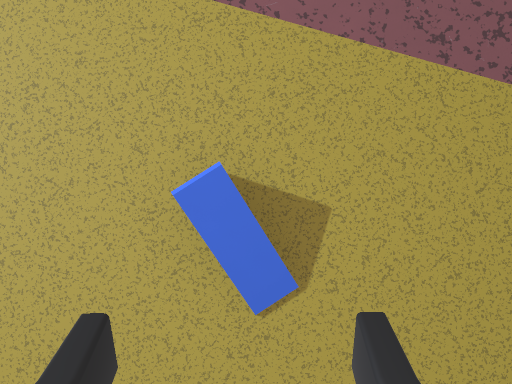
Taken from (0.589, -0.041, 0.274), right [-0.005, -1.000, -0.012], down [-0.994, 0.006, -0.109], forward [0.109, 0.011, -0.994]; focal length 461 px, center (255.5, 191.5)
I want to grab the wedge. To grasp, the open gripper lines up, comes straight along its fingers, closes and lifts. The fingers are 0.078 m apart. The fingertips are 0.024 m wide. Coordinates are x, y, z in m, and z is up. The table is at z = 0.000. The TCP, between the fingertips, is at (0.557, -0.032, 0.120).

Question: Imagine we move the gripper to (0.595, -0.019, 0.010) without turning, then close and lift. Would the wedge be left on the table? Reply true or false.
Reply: false
